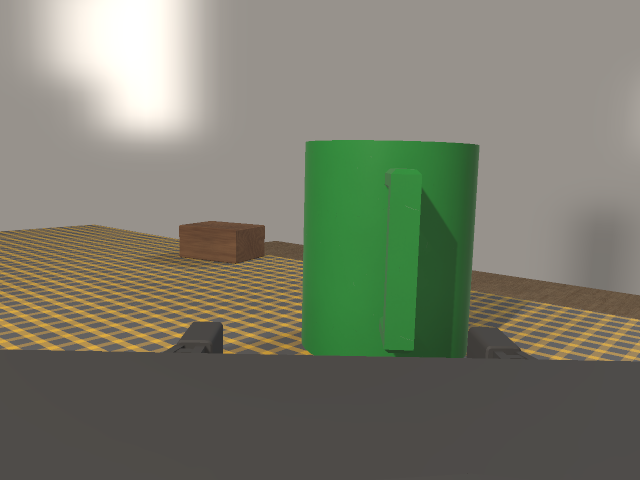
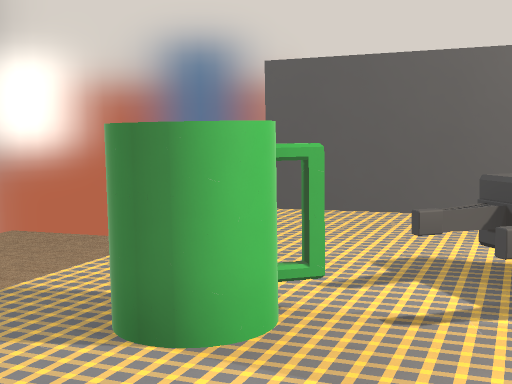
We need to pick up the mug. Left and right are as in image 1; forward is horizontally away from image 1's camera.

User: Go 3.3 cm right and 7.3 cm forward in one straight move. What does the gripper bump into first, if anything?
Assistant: Nothing
